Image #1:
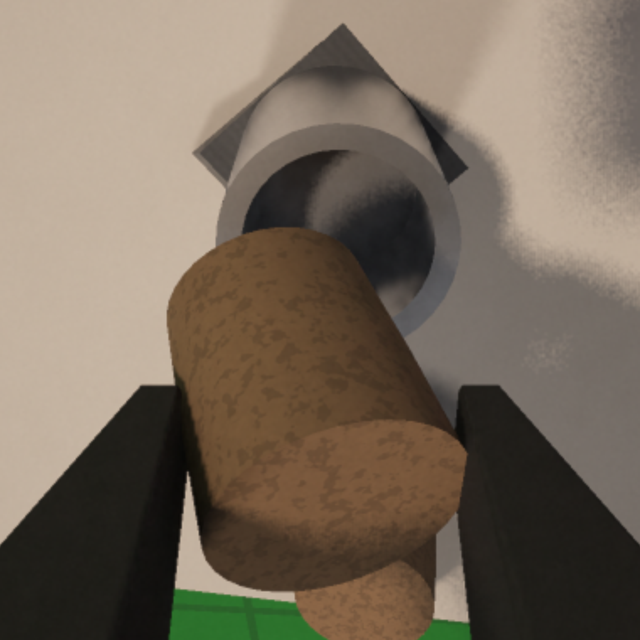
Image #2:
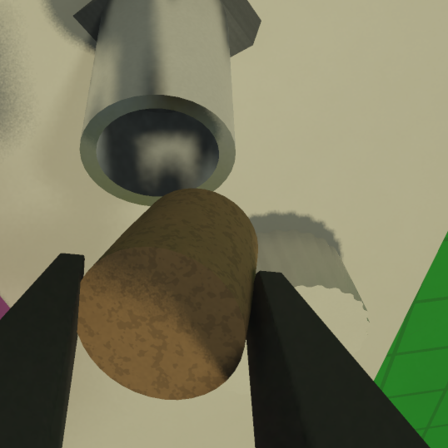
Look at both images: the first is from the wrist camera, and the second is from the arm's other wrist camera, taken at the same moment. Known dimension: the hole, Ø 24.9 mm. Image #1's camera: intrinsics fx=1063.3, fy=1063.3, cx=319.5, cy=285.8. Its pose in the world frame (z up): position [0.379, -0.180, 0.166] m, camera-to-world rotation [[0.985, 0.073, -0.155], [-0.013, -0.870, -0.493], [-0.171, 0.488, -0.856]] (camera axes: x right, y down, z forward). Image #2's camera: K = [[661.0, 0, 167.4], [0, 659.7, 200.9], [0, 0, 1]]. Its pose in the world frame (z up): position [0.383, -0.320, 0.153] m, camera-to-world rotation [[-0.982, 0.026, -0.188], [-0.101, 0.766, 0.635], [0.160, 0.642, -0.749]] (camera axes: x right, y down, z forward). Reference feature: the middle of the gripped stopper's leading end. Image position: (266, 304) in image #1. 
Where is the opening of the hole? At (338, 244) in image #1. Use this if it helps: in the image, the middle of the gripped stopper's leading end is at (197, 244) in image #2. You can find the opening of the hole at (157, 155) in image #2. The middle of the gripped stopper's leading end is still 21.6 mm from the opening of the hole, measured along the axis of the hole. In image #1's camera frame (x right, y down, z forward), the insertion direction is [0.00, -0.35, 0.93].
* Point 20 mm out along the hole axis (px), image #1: (341, 302)
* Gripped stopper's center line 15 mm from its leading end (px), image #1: (302, 408)
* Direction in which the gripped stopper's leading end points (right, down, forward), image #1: [-0.28, -0.68, 0.68]
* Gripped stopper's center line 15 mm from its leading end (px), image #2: (177, 284)
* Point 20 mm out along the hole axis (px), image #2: (153, 232)
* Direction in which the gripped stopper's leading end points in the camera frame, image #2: [0.25, -0.37, 0.89]
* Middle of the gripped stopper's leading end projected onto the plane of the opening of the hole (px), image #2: (197, 160)
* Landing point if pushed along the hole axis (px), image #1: (274, 242)

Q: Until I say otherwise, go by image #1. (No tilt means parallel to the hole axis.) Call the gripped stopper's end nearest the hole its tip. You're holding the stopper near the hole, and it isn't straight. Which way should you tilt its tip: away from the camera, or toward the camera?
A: away

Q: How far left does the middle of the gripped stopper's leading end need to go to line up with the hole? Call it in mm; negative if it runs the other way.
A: -8

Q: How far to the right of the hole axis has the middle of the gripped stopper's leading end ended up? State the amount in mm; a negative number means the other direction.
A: -8

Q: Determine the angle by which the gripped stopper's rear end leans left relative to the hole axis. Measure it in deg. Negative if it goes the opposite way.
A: -17

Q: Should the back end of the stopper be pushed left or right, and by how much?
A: Left, 17°

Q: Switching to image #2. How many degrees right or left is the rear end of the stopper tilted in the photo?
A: 14° left.

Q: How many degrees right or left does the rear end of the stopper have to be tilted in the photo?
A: 14° right.

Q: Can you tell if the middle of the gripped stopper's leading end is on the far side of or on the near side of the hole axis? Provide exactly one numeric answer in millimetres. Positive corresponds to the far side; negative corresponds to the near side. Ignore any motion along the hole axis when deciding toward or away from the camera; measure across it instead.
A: +1

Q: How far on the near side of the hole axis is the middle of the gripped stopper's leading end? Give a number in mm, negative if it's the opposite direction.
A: -1
